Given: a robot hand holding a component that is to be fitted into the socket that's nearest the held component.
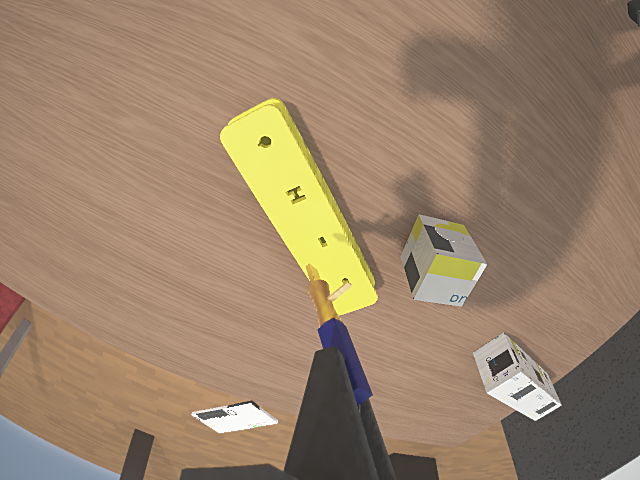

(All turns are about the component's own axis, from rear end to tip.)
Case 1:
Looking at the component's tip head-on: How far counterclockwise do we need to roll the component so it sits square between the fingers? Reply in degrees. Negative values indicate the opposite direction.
15.5

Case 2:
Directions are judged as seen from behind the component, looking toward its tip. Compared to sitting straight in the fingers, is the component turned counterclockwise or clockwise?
Counterclockwise

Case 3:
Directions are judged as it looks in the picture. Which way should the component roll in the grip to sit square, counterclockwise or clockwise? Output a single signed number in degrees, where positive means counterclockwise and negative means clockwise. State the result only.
-15.5
